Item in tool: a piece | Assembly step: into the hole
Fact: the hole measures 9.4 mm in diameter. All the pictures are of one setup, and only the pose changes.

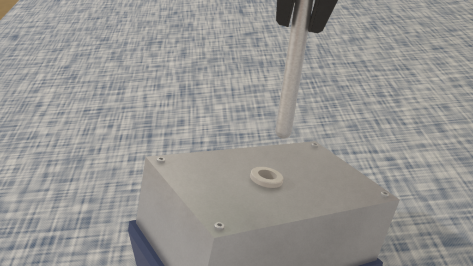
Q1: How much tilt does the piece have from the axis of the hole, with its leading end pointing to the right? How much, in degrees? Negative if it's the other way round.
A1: 5
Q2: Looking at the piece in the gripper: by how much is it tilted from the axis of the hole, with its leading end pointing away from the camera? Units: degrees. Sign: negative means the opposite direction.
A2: -5
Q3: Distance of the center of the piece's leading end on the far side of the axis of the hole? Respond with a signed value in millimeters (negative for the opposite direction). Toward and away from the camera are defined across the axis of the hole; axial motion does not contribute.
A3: -2.8
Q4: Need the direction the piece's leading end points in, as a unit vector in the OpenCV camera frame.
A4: [-0.12, 0.95, 0.29]

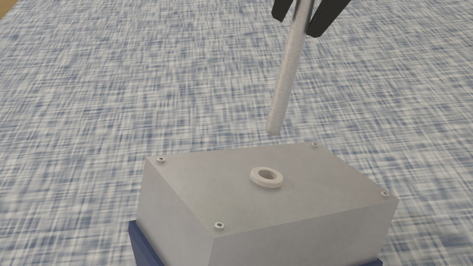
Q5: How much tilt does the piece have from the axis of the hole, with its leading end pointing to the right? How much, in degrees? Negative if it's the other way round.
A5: 0
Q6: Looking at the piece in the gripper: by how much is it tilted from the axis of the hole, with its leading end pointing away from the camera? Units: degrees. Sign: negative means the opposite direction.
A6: 0
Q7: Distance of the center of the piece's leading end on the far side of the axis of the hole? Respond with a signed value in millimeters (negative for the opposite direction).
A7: -2.3
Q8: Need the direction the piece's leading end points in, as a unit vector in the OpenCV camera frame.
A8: [-0.20, 0.90, 0.39]

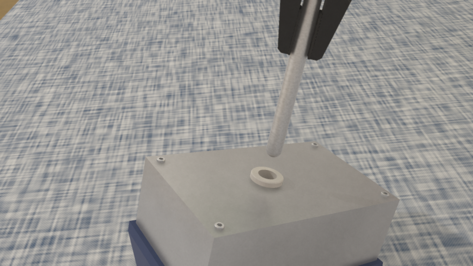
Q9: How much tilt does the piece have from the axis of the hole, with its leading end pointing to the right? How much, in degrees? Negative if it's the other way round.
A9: 0
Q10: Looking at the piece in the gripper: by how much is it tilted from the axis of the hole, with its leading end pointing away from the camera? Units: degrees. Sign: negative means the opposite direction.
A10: 0
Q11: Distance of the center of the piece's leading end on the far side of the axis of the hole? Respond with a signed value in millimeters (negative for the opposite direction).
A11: 0.0
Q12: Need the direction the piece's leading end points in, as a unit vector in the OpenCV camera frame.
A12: [-0.20, 0.90, 0.39]

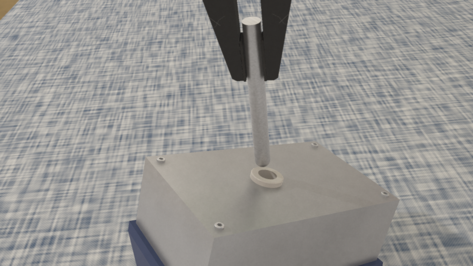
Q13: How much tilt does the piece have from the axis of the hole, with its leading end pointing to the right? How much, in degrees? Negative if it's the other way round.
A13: 14
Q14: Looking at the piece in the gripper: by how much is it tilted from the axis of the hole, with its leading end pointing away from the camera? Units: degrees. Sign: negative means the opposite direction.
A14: 17
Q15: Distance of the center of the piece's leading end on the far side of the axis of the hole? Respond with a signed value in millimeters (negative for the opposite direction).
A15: 3.7
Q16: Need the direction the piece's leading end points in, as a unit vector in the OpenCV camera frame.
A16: [0.09, 0.79, 0.61]

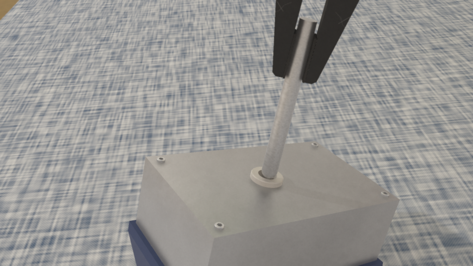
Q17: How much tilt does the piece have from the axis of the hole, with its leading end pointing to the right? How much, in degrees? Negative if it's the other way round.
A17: 0
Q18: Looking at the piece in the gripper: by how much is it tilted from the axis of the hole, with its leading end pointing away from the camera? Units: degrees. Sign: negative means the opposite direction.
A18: 1
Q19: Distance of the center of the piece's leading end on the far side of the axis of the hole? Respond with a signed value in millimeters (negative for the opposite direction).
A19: -4.0
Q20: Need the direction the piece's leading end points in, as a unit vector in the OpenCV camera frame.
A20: [-0.20, 0.90, 0.40]

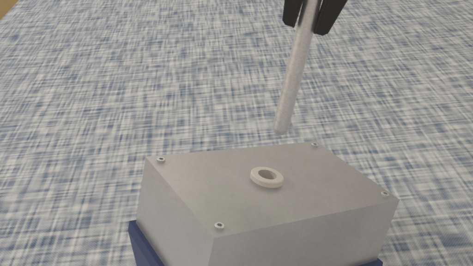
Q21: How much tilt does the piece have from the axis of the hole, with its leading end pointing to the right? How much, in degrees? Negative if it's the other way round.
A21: 0
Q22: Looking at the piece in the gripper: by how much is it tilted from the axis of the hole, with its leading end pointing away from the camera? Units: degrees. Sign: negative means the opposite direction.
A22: -1
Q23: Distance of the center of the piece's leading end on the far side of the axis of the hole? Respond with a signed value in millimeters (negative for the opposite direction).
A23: 1.5
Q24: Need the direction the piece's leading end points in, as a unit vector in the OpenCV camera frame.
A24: [-0.19, 0.91, 0.38]

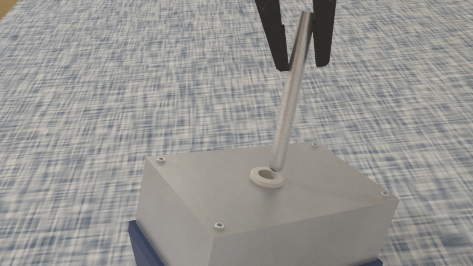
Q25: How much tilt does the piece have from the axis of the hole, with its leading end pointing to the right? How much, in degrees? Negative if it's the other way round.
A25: 3
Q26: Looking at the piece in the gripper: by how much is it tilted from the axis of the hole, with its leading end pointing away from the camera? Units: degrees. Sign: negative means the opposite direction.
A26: -12
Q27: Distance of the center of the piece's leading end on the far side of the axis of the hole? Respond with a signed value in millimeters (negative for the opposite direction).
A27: 0.9
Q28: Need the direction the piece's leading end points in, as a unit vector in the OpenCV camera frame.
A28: [-0.18, 0.97, 0.18]

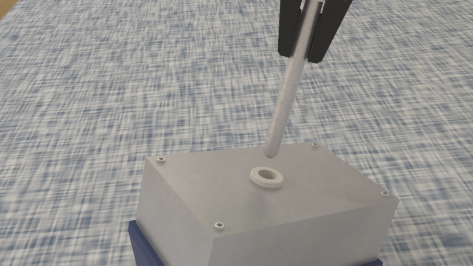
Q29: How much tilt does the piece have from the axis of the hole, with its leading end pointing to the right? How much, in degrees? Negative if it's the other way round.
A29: -2
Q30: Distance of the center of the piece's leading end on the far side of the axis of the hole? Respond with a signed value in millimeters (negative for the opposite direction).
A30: 1.6
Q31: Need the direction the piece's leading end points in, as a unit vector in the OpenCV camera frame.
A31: [-0.23, 0.89, 0.39]
